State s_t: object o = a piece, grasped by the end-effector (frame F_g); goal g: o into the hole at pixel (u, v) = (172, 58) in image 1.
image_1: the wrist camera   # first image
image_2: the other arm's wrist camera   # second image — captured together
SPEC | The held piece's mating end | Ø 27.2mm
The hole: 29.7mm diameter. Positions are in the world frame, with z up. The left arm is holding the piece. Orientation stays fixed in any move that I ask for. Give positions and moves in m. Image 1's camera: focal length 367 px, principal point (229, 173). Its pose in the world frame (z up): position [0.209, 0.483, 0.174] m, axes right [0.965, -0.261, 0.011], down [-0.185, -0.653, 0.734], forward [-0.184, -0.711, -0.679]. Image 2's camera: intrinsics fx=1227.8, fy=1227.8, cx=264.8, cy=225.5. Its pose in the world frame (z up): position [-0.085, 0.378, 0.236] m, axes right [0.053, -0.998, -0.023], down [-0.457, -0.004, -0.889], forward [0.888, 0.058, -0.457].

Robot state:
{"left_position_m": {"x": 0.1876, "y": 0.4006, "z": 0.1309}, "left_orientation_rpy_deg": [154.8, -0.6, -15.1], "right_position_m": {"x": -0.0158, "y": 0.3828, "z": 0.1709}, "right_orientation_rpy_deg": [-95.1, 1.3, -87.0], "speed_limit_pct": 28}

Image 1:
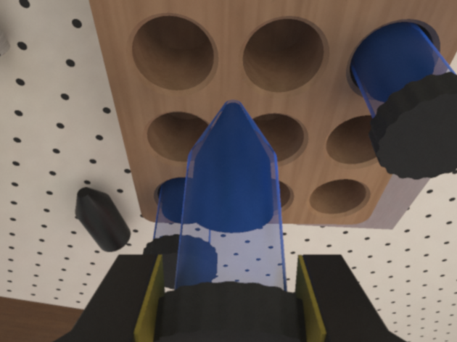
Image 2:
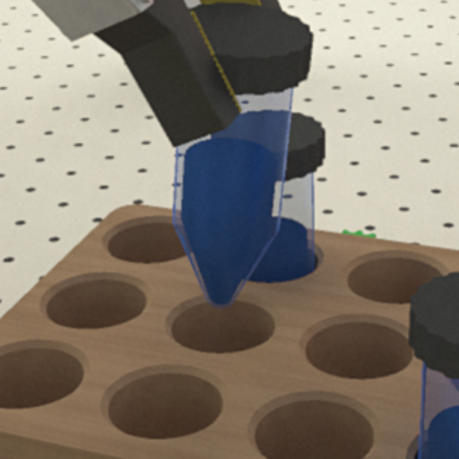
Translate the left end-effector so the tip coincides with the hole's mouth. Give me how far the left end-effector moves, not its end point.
{"x": -0.0187, "y": 0.0132, "z": -0.0185}
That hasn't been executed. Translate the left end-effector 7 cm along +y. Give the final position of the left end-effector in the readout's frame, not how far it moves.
{"x": 0.1876, "y": 0.4706, "z": 0.1309}
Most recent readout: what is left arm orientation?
[154.8, -0.6, -15.1]
